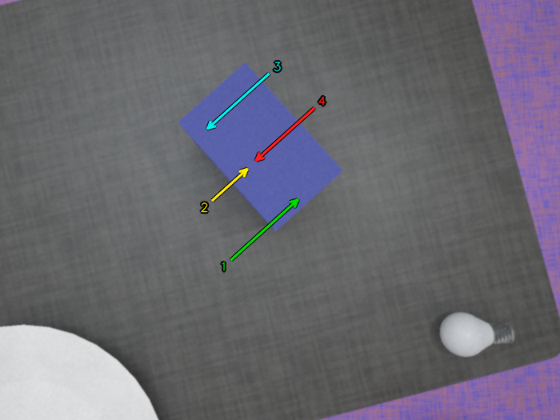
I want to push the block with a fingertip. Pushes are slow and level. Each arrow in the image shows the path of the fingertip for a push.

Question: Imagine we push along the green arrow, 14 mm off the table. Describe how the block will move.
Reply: It slides, and turns counterclockwise by about 30° (seen from above).
